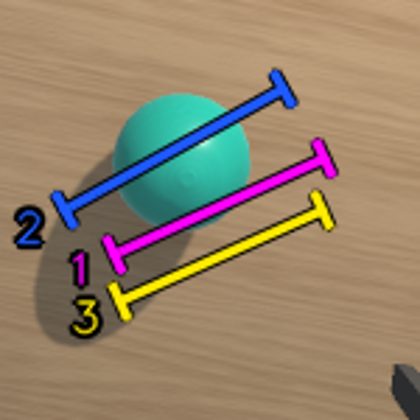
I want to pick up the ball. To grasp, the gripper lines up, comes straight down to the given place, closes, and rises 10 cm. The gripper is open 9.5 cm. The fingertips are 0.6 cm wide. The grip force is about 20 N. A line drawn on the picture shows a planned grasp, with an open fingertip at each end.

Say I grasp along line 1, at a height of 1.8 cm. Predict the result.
A finger catches its edge, and pushes it aside.
